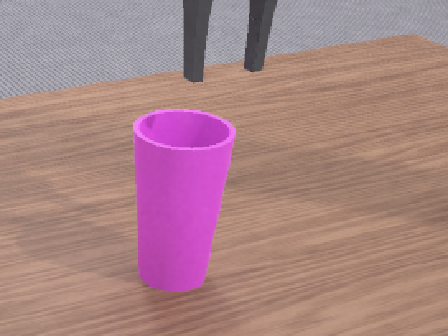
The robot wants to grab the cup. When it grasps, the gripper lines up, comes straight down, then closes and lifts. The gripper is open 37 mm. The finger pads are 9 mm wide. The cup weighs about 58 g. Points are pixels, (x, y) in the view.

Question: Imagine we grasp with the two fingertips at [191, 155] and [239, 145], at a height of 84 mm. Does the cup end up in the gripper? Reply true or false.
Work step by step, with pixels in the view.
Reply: Way in: clear.
The fingers overlap it by 21 mm from their tips.
Width at the pads: 6 mm
Once gripped, the pads press on it about 10° from head-on.
Weight: about 58 g
Center of mass: [177, 205], 29 mm horizontally from the middle of where it's gripped
The pads can hold that.
Answer: true
